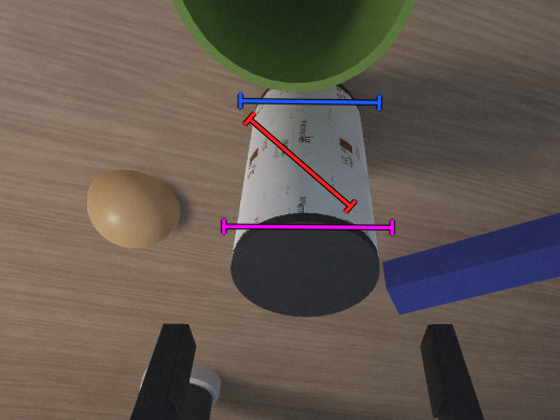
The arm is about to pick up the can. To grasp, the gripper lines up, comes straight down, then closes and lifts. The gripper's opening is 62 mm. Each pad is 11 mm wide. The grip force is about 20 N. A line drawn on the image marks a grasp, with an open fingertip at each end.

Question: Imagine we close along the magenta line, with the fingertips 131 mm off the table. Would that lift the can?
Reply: No.
